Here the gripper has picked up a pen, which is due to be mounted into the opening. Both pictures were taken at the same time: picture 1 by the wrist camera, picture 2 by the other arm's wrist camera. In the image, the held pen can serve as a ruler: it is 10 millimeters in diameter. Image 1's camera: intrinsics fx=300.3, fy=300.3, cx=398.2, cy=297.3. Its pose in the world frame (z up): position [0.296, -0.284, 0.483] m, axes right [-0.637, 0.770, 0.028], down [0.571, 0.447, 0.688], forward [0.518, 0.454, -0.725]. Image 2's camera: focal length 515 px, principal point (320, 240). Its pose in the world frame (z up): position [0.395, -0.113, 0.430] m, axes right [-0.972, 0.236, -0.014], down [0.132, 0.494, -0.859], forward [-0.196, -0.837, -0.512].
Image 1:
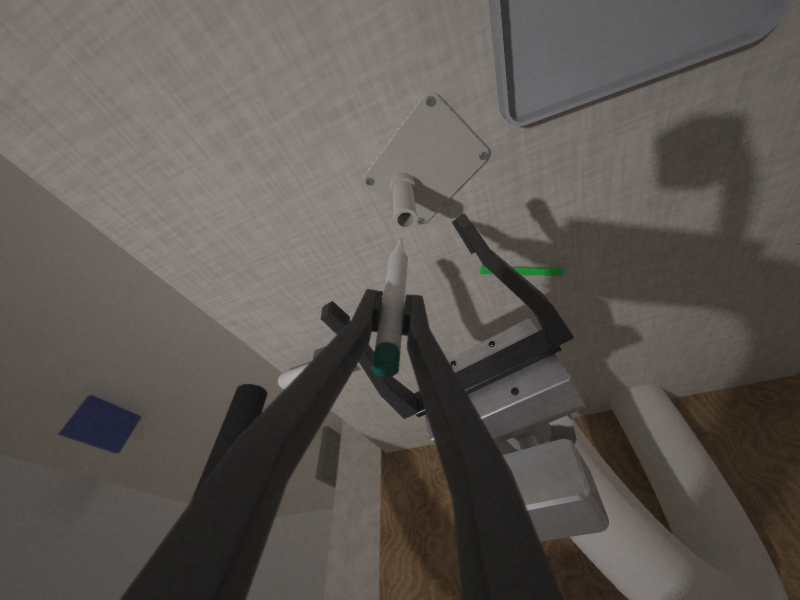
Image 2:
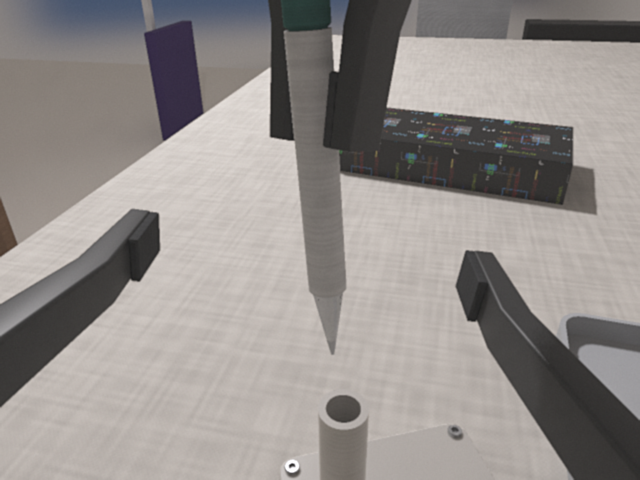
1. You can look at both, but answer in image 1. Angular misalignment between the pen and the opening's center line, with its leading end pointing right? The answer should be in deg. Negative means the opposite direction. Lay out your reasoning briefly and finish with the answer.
Leading end at (401, 238)
50 mm back along its center line: (394, 292)
If it were straight, that would be at (404, 295)
The difference has a component of 9.9 px left
At about 2.11 px/mm, that's 9.9 / 2.11 = 4.7 mm
Its back end leans asin(4.7 / 50) = 5° that way, so its leading end points right
Answer: 5
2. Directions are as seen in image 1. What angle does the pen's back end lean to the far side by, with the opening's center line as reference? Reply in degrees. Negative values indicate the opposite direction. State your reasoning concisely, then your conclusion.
Leading end at (401, 238)
50 mm back along its center line: (394, 292)
If it were straight, that would be at (404, 295)
The difference has a component of 3.1 px to the near side
At about 1.55 px/mm, that's 3.1 / 1.55 = 2.0 mm
Its back end leans asin(2.0 / 50) = 2° that way, so its leading end points to the far side
Answer: -2
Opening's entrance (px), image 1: (405, 219)
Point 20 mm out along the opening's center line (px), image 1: (407, 236)
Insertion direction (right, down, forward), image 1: [-0.03, -0.69, 0.72]
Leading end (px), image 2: (332, 353)
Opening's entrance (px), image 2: (343, 408)
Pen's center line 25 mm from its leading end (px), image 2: (326, 276)
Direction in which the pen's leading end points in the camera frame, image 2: [0.07, 0.90, 0.44]
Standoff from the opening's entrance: 20.4 mm
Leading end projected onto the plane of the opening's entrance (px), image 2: (332, 404)
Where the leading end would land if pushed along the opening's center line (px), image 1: (400, 220)
